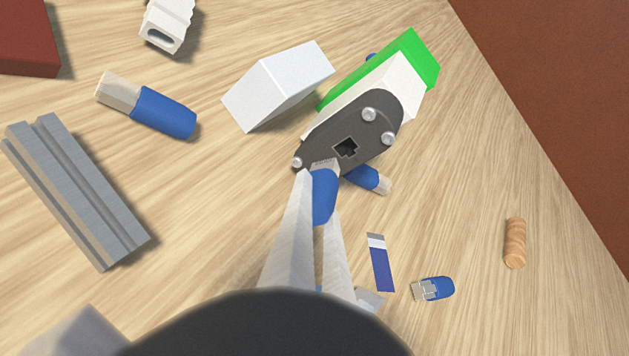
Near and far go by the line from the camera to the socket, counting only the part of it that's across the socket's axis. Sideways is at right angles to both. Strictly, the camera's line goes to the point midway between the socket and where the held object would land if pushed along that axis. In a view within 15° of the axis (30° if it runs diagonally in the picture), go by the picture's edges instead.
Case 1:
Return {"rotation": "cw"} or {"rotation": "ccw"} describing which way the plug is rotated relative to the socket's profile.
{"rotation": "cw"}
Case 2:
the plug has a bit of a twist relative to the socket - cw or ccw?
cw
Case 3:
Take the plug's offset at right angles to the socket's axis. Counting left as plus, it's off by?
3.2 mm
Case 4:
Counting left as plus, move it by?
-3.2 mm
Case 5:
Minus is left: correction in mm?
3.2 mm
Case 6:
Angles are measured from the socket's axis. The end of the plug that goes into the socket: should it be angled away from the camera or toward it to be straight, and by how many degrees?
Toward the camera, 12°
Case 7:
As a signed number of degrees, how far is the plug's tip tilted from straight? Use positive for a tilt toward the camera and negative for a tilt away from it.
-12°
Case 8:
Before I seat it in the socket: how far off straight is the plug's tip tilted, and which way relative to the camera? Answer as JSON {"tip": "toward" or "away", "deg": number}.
{"tip": "away", "deg": 12}
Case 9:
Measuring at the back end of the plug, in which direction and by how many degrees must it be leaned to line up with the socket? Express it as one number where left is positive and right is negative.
+7°
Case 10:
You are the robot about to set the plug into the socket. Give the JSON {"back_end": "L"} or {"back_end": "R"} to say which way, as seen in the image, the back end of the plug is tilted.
{"back_end": "R"}
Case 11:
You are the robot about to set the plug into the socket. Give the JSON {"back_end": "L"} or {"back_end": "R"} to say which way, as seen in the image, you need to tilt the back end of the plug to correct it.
{"back_end": "L"}
